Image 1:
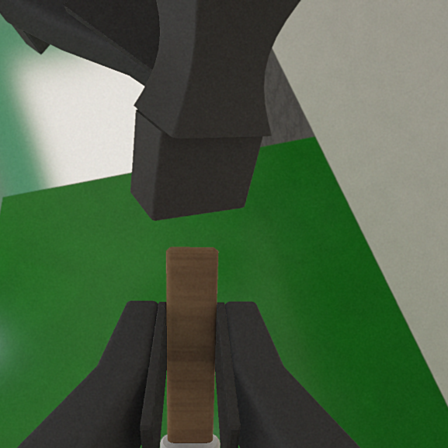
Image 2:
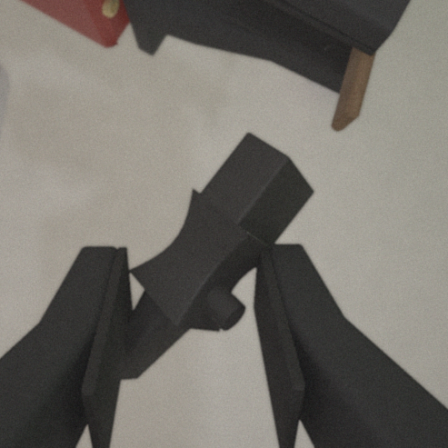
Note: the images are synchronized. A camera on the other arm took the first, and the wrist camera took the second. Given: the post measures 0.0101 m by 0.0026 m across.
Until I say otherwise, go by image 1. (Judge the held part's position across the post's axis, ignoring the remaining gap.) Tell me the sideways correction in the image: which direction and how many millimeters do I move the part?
Right, 0.8 mm

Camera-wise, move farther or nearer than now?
Farther

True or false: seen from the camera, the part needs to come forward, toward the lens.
False

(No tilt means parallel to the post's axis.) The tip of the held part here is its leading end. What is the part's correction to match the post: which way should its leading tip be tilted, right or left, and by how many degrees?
Right, 8 degrees

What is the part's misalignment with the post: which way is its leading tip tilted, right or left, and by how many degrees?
Left, 8 degrees

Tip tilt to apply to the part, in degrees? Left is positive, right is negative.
-8°

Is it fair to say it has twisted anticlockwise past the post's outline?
Yes

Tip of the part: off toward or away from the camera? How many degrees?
Away, 20°

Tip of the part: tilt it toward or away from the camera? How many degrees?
Toward, 20°
